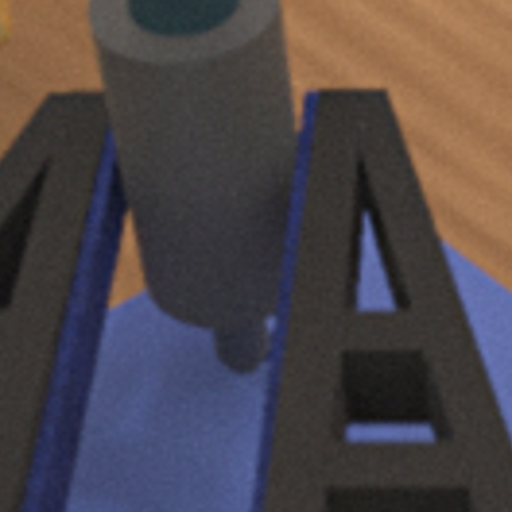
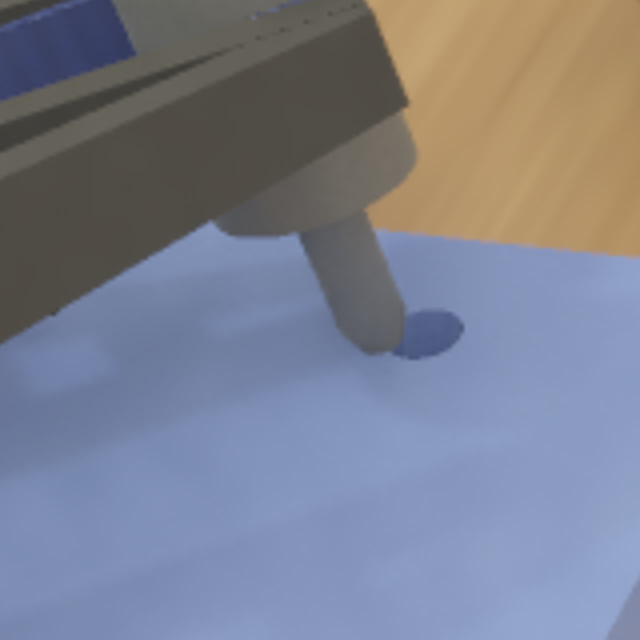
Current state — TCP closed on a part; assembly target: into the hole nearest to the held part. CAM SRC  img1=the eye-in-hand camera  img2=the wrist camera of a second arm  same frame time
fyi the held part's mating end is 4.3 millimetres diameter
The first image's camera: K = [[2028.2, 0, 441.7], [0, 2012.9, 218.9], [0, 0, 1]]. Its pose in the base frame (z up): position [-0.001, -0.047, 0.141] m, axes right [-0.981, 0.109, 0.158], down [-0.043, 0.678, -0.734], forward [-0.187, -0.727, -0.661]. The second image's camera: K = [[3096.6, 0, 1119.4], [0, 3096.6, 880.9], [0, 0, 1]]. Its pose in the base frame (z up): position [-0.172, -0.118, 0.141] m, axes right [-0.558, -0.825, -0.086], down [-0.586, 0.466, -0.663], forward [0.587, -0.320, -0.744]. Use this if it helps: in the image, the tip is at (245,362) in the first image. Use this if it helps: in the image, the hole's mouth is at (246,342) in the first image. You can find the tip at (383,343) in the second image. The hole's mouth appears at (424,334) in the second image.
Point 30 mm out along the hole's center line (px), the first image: (286,47)
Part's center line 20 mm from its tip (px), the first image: (214,180)
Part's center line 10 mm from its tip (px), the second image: (321,198)
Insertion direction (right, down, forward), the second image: [0.09, 0.66, 0.74]
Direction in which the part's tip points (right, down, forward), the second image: [0.22, 0.76, 0.62]
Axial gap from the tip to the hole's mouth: 0.0004 m
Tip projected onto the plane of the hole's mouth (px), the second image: (384,349)
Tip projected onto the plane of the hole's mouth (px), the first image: (244,366)
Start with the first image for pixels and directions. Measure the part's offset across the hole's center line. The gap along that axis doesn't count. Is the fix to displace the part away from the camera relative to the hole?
Yes
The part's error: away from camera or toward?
Toward the camera.
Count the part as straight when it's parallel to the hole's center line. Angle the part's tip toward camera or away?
toward
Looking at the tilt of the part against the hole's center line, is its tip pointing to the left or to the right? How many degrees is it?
11.4 deg right
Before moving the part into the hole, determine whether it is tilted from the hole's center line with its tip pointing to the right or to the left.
Right
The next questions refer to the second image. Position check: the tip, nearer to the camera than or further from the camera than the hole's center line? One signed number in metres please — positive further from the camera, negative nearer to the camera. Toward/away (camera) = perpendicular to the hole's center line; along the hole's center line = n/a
-0.0004
